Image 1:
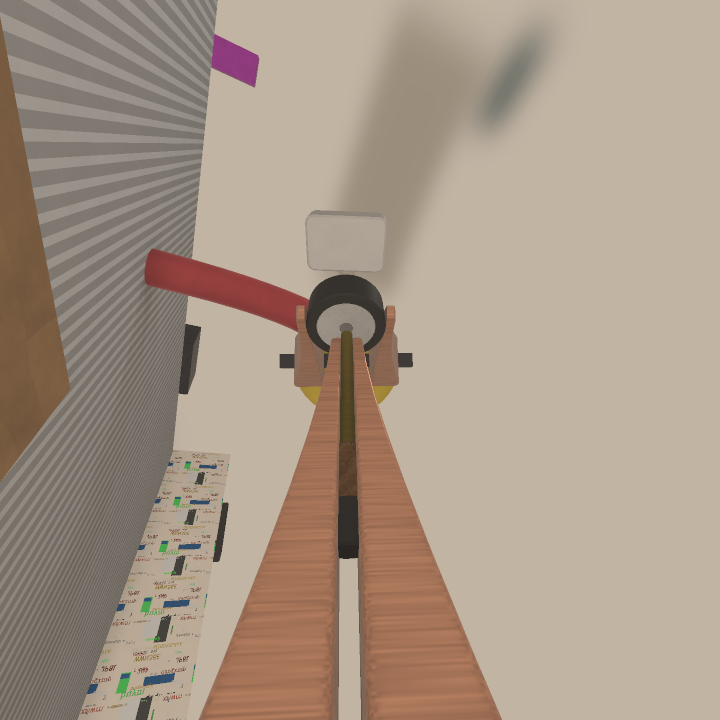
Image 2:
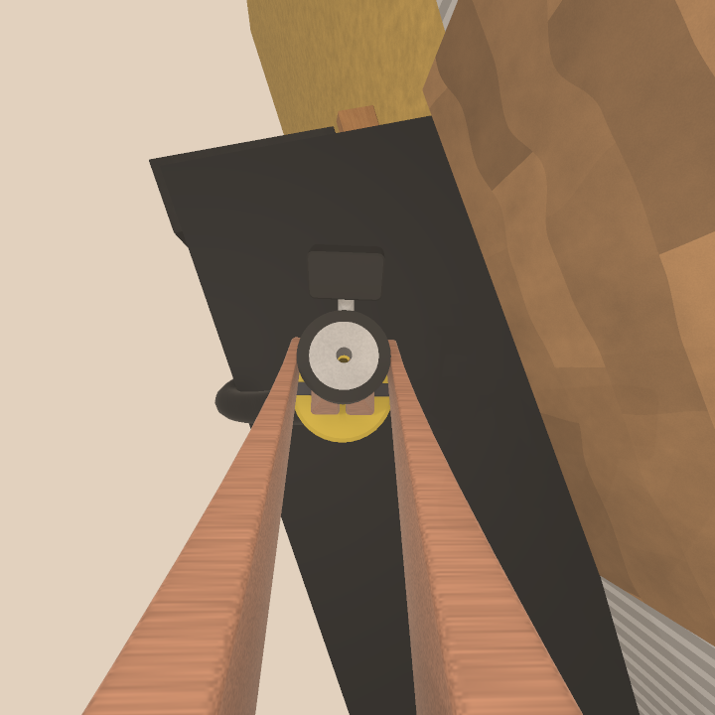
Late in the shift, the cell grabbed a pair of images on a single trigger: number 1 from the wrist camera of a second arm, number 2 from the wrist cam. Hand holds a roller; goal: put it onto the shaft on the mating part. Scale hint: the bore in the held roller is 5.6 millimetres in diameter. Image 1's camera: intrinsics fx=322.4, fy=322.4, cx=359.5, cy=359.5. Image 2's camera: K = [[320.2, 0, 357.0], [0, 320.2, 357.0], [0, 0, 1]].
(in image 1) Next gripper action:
It's lined up and straight, so push it straight on.
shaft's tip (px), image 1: (346, 334)
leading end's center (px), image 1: (346, 328)
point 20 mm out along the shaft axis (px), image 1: (346, 306)
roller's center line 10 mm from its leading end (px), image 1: (346, 313)
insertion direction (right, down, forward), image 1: [0.03, 0.69, -0.72]
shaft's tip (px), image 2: (343, 363)
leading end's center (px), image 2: (343, 362)
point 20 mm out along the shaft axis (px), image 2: (343, 353)
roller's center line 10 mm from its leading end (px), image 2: (344, 357)
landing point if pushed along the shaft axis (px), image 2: (343, 364)
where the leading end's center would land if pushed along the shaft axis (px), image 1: (346, 335)
